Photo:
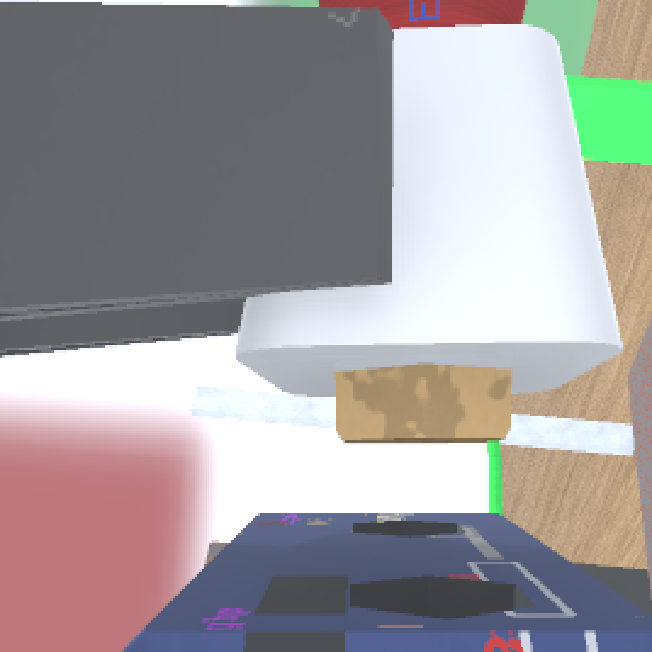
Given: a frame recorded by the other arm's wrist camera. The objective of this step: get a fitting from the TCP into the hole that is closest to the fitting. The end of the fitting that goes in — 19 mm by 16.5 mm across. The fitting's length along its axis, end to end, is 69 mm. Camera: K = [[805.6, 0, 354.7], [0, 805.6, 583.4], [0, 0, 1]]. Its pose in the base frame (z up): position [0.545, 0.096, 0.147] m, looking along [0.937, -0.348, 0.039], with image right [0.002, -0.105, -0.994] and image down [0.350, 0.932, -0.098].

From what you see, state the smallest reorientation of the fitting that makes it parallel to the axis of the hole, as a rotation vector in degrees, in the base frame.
[0, -1, -4]
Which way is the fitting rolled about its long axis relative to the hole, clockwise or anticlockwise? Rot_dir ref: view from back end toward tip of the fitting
Clockwise
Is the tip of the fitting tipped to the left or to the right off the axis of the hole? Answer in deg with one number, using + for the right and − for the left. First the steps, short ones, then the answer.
Tip at (421, 441)
30 mm back along its center line: (422, 122)
If it were straight, that would be at (427, 113)
The difference has a component of 5.1 px to the left
At about 10.66 px/mm, that's 5.1 / 10.66 = 0.5 mm
Its back end leans asin(0.5 / 30) = 1° that way, so its tip points to the right
Final answer: 1
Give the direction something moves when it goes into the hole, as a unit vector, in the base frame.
[0.53, 0.84, -0.09]
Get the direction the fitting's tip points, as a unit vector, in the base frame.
[0.48, 0.87, -0.10]
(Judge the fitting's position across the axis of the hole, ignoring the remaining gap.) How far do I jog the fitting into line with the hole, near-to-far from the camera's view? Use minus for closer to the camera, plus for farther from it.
-6.4 mm
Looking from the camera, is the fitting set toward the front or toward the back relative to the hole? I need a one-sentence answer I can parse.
It is set toward the back.
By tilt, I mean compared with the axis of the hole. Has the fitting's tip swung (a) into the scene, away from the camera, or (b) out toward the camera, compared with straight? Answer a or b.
b
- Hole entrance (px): (437, 594)
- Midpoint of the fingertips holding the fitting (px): (441, 207)
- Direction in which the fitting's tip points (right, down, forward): [0.01, 0.99, 0.14]
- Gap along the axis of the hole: 14.4 mm
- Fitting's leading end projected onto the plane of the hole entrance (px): (419, 581)
